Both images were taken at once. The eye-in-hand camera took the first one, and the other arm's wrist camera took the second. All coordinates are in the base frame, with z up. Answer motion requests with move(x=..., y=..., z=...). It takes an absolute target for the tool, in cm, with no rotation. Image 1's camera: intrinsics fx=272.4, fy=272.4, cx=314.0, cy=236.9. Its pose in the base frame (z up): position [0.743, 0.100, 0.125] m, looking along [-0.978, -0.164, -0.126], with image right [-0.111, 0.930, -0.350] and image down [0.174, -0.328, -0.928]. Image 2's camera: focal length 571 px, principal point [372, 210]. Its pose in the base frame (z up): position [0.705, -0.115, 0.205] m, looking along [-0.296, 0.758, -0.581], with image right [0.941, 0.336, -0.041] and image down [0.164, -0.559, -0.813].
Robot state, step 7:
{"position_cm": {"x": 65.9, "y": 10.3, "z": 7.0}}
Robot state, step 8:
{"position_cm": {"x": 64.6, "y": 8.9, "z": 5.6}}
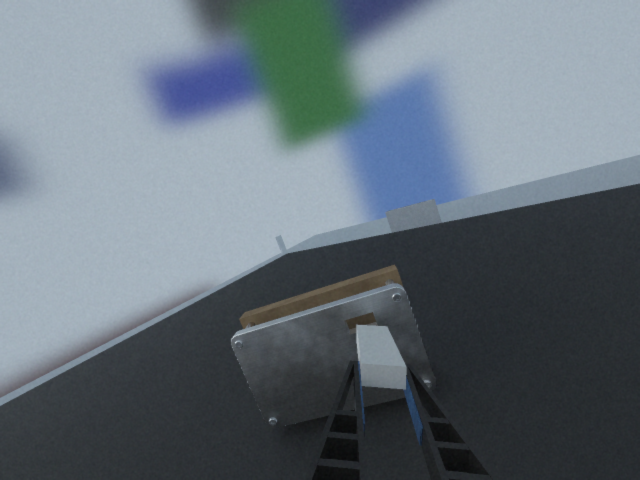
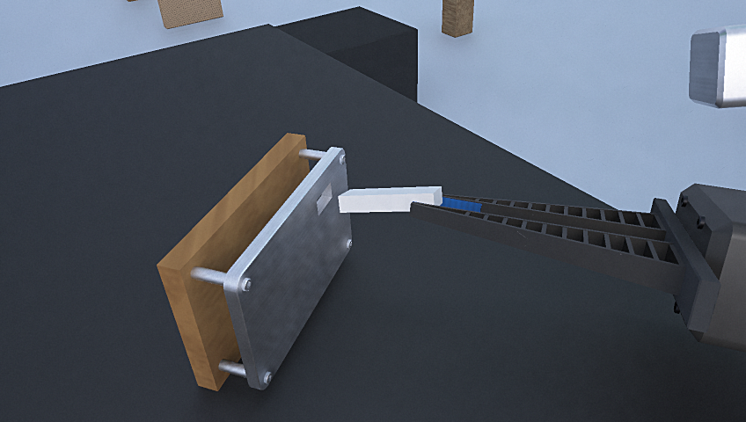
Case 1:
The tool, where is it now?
{"x": 64.6, "y": 8.9, "z": 5.6}
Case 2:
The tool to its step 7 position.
move(x=65.9, y=10.3, z=7.0)
